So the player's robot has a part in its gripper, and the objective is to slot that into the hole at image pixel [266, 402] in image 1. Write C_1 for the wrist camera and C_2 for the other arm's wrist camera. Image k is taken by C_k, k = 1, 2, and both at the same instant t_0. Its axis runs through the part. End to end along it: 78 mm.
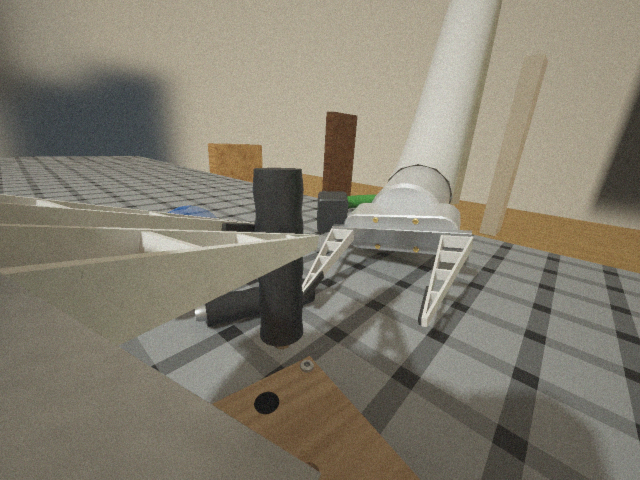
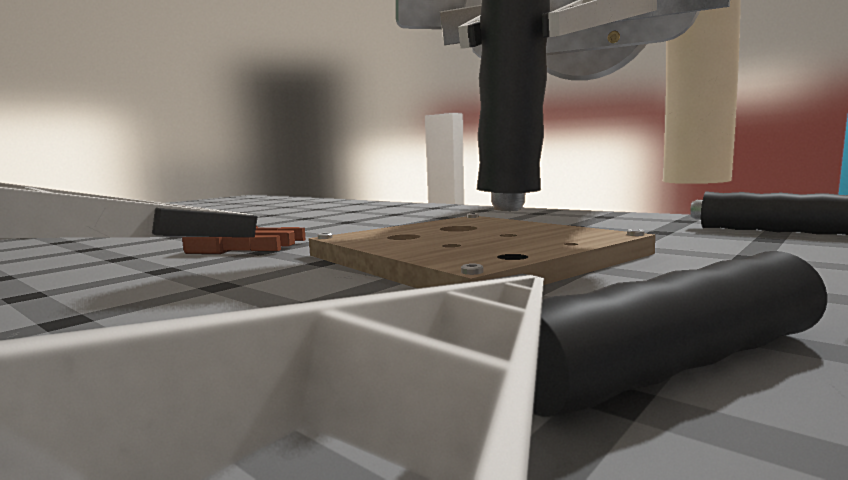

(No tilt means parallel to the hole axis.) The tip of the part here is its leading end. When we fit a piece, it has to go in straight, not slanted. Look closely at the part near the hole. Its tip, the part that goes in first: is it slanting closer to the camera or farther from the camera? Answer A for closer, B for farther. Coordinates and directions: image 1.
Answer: A
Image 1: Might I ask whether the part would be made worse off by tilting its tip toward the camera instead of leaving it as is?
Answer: Yes
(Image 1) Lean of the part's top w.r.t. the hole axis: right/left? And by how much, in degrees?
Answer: 1 deg left
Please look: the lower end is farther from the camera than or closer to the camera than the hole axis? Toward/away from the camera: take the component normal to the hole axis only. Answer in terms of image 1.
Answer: farther
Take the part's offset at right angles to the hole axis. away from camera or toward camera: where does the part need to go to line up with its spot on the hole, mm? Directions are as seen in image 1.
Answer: toward camera, 14 mm
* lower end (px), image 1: (282, 343)
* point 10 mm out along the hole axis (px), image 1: (266, 384)
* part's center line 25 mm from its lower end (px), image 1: (281, 294)
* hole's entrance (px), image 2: (512, 256)
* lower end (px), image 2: (507, 209)
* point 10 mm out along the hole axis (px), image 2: (512, 227)
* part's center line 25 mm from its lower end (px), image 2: (510, 124)
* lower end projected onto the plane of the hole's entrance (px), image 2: (508, 267)
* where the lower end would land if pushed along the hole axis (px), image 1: (281, 374)
